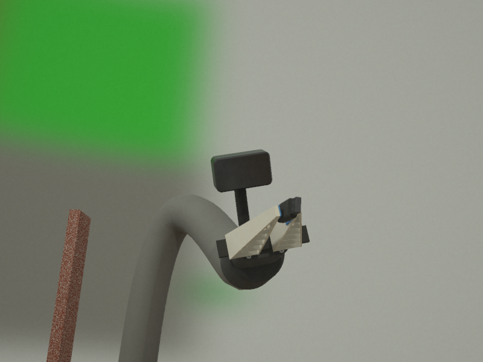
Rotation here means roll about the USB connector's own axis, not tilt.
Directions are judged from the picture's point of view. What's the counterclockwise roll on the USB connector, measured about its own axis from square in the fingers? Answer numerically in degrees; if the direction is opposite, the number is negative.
-15
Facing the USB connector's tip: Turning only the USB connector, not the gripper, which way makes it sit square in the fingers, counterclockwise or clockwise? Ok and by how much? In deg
15 degrees counterclockwise
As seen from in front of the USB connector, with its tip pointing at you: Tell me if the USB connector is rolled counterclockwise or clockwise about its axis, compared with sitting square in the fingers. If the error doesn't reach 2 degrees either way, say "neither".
Clockwise
